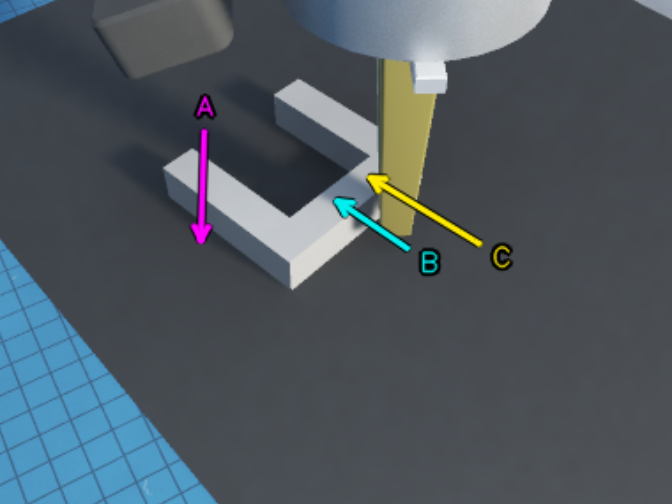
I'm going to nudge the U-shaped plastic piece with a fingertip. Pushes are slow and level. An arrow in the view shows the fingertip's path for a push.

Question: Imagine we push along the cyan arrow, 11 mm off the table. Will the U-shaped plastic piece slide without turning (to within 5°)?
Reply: Yes
